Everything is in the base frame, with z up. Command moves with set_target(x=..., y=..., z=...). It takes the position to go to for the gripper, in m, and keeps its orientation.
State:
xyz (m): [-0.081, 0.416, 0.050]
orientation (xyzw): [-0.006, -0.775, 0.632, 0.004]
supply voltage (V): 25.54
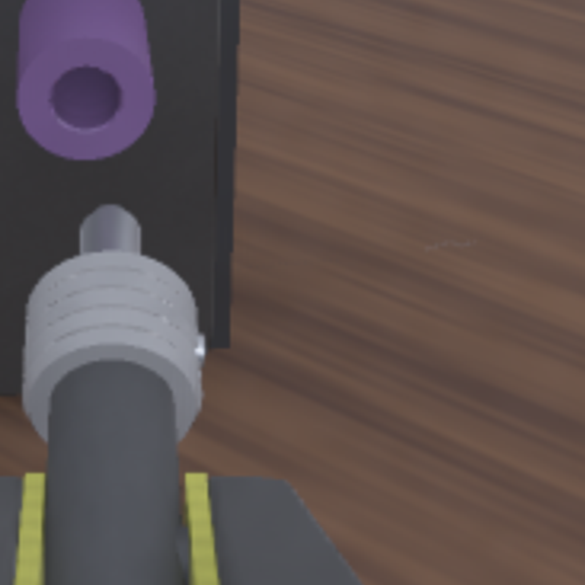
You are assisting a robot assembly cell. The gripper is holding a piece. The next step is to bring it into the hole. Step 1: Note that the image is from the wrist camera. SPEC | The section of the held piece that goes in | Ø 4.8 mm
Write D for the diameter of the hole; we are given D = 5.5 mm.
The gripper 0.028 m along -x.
set_target(x=-0.109, y=0.416, z=0.050)
